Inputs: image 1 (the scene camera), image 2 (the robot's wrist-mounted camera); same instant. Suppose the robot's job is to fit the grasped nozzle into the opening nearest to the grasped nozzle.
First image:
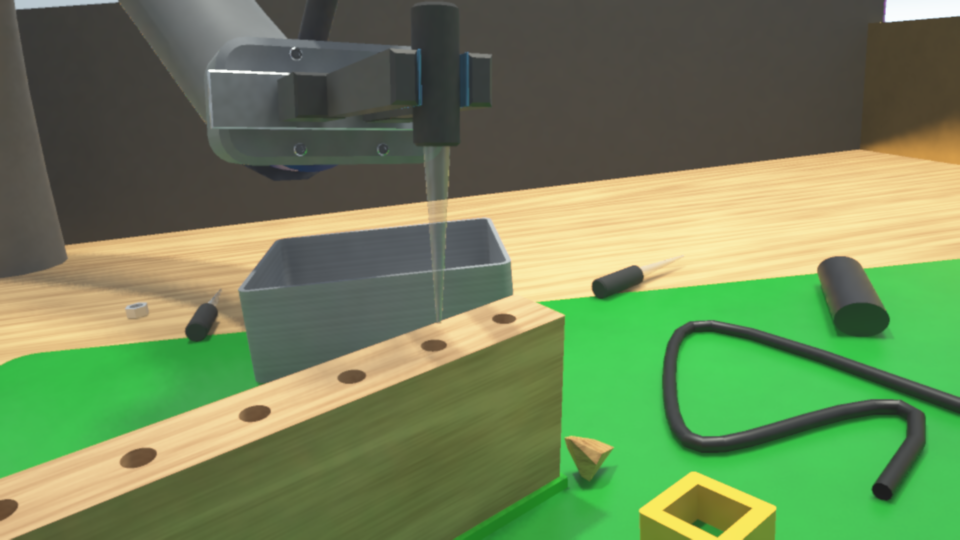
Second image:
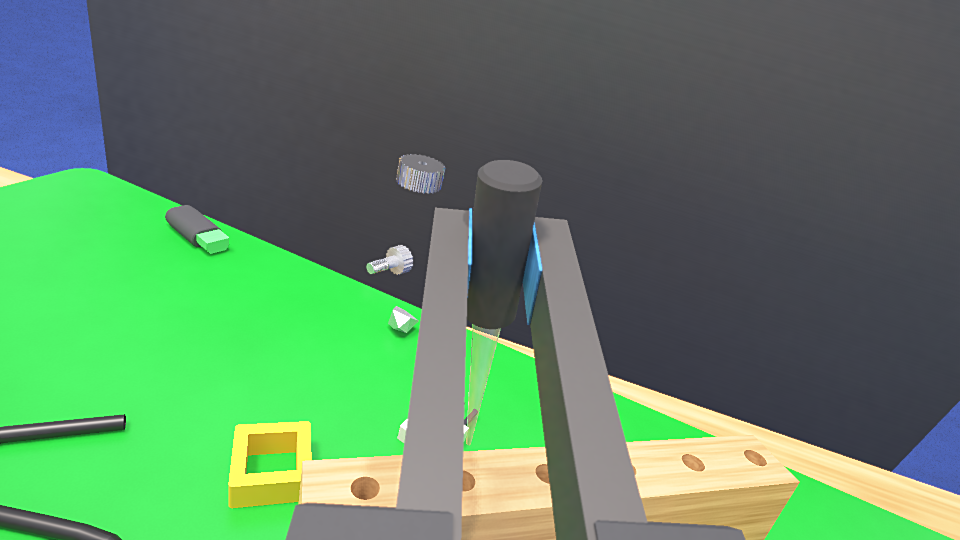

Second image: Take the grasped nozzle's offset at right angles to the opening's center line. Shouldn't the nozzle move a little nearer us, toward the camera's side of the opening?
Yes
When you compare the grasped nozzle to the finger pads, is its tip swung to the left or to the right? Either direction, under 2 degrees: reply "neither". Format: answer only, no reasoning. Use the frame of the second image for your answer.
neither
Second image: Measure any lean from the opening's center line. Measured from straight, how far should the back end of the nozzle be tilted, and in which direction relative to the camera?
12°, away from the camera
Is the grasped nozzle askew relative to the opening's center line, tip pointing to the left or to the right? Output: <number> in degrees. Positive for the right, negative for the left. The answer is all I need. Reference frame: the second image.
3
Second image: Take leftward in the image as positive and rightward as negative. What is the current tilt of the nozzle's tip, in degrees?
-3°
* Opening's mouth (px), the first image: (433, 345)
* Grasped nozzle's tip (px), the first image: (439, 323)
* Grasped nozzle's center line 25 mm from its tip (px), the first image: (437, 237)
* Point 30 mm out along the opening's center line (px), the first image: (429, 251)
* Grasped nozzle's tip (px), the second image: (468, 443)
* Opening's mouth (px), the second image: (462, 480)
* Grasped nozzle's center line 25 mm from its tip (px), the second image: (477, 385)
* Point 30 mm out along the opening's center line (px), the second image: (483, 399)
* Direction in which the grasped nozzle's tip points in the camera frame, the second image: [-0.11, 0.81, 0.58]
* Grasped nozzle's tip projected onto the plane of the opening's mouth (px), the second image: (462, 467)
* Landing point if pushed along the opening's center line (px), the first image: (440, 352)
